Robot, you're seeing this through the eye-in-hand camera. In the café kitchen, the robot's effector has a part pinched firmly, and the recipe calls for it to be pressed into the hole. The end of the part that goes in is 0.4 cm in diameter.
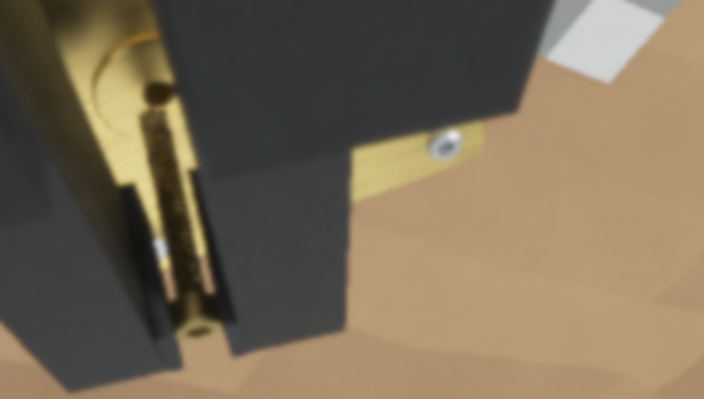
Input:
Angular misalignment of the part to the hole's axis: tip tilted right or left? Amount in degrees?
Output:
0°

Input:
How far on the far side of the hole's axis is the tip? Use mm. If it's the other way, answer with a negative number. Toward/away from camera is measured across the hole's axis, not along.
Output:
0

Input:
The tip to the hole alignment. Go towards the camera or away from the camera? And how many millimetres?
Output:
0 mm

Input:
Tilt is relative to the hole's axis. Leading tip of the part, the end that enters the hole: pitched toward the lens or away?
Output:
Toward the lens
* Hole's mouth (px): (158, 94)
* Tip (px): (153, 114)
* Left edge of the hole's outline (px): (141, 97)
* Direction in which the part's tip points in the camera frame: [-0.22, -0.95, 0.22]
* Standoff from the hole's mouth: 3 mm
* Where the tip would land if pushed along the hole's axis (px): (149, 96)
